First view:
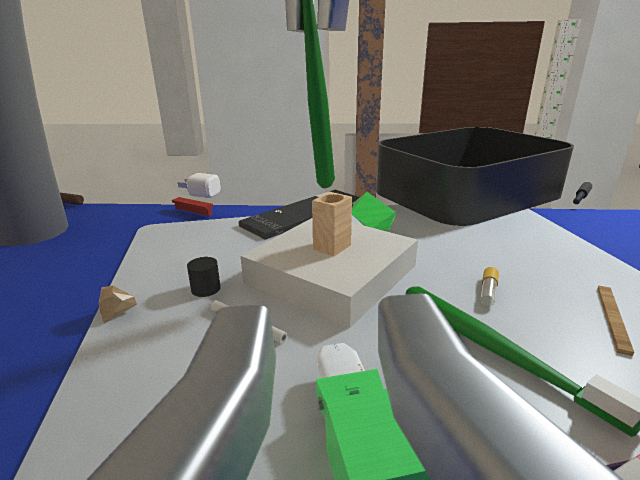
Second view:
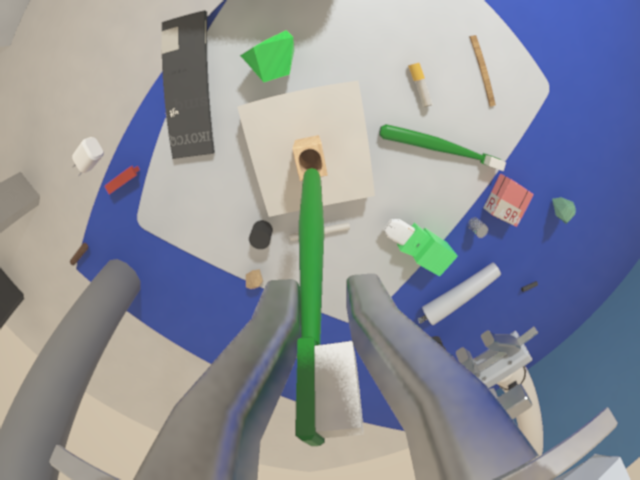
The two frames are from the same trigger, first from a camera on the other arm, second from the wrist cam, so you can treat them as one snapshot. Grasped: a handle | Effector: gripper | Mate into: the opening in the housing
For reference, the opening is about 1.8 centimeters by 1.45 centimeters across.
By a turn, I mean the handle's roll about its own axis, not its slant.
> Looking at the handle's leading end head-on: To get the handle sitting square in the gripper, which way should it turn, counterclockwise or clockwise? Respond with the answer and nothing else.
Counterclockwise
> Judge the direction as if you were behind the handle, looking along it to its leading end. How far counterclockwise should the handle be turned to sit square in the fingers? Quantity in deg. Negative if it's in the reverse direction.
-9
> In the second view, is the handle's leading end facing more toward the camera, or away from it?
Away
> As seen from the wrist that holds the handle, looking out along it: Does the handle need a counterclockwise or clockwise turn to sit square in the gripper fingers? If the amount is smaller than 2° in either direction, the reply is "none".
Clockwise
